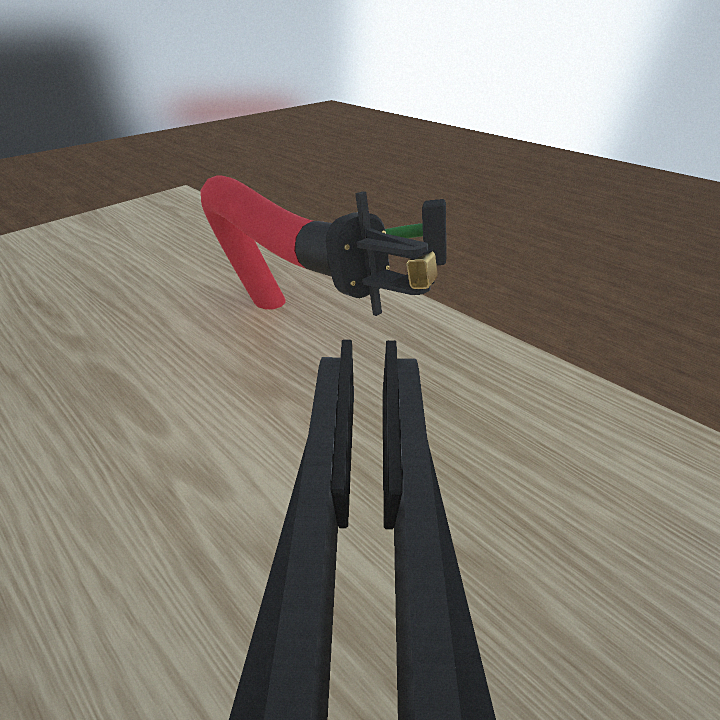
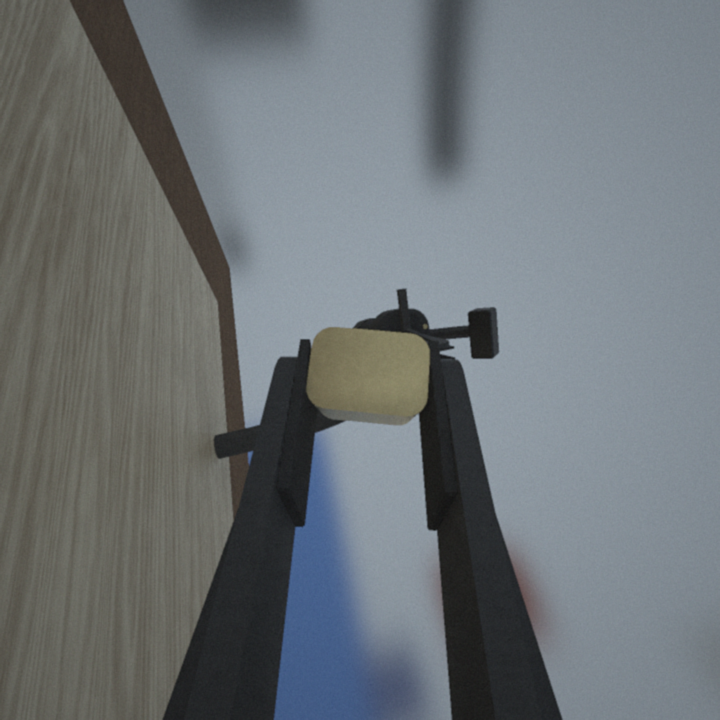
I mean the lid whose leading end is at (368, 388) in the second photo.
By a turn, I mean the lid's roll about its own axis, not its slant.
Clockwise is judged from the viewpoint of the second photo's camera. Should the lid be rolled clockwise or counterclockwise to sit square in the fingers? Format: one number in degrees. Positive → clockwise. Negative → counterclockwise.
-4.5

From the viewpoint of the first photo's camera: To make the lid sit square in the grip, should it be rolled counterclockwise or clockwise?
clockwise

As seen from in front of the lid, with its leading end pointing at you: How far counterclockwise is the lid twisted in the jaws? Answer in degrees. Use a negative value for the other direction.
+4.5

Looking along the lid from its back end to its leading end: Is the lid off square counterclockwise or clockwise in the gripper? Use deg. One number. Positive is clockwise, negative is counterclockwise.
+4.5
